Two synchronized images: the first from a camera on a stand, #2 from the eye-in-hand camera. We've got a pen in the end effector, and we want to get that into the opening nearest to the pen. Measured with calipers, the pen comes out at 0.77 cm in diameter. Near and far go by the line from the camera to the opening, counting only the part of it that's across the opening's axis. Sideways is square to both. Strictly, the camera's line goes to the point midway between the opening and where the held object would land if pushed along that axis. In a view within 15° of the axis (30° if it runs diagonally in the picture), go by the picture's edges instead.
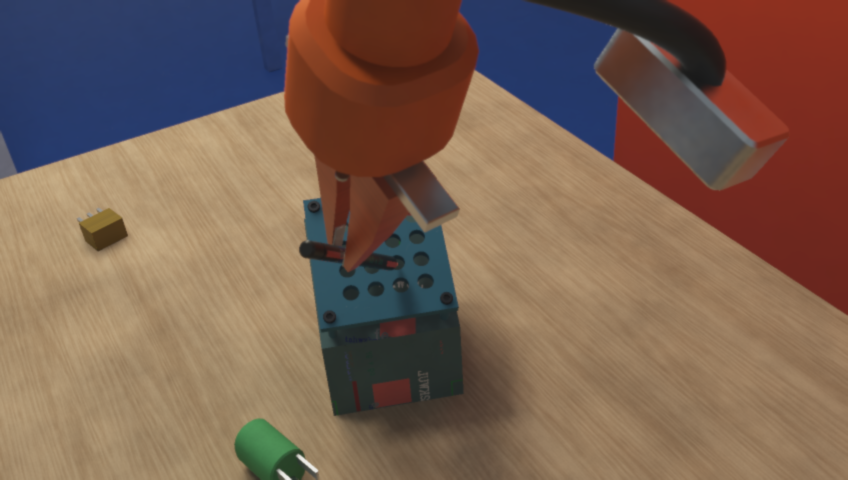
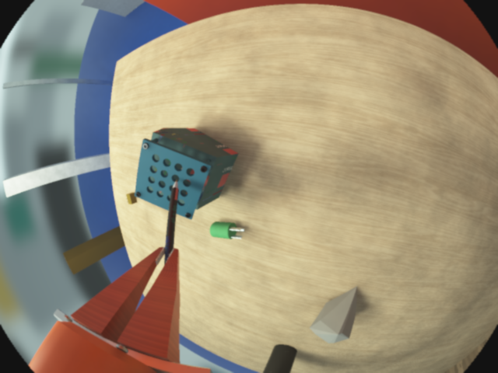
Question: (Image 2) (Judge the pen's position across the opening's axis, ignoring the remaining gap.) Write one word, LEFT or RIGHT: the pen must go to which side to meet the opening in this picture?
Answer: LEFT
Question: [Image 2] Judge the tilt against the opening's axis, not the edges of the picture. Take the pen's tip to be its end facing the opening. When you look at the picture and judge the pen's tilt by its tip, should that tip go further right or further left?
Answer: The tip should go further right.
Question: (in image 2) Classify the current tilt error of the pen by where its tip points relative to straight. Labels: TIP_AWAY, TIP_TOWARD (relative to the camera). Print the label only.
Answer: TIP_TOWARD
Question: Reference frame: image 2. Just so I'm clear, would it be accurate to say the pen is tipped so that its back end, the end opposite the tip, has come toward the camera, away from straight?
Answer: No
